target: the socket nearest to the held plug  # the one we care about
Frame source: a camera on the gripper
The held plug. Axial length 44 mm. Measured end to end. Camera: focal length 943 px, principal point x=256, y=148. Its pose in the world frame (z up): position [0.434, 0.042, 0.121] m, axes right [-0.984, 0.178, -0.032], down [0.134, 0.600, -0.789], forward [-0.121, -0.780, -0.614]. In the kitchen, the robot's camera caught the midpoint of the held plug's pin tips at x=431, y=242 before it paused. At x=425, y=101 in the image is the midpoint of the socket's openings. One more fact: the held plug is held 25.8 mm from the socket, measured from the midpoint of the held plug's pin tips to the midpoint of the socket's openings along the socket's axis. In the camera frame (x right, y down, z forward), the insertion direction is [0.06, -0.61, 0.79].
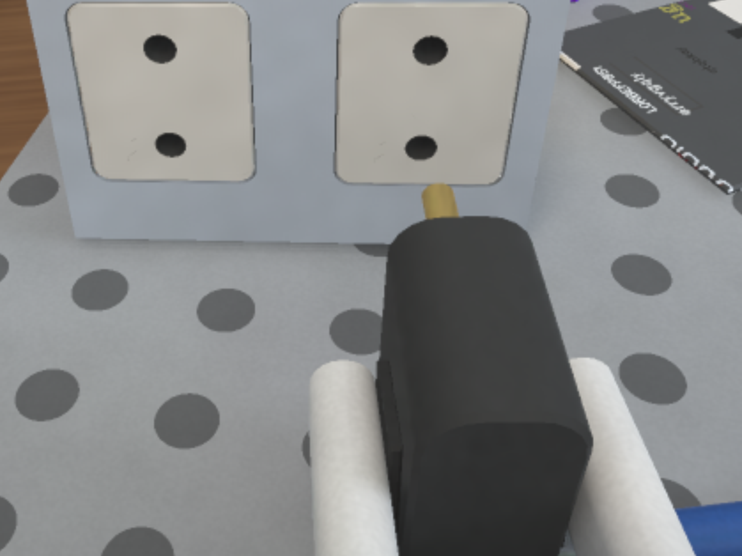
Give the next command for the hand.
Swing the held plug's tail end 3° left, pivoting on its tip. Shift the held plug 1.9 mm right and 6.4 mm toward the camera. Then slide it straight in.
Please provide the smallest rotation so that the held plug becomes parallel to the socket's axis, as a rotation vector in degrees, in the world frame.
[0, 0, -3]
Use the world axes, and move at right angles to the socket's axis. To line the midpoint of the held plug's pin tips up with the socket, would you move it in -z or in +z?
+z
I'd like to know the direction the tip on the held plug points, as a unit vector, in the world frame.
[-0.19, -0.98, 0.01]
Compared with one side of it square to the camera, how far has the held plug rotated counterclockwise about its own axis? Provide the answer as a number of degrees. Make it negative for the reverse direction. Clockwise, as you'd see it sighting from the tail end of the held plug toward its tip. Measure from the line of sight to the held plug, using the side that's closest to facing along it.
-12
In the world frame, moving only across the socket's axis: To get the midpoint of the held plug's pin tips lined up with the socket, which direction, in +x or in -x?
-x
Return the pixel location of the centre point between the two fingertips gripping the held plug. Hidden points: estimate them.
x=457, y=408
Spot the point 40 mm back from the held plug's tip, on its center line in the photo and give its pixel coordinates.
x=479, y=497
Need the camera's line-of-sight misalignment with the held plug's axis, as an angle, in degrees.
45°
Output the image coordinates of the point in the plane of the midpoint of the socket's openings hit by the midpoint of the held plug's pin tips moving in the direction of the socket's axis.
x=418, y=134
